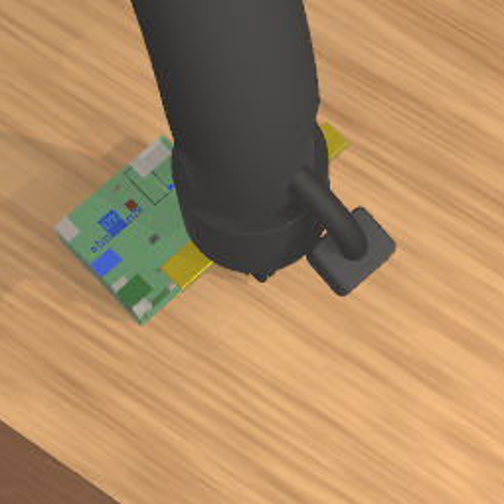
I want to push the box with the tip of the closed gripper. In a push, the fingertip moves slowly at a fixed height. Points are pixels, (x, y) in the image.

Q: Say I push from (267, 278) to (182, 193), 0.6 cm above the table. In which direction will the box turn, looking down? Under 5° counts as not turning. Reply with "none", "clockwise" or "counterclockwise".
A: counterclockwise
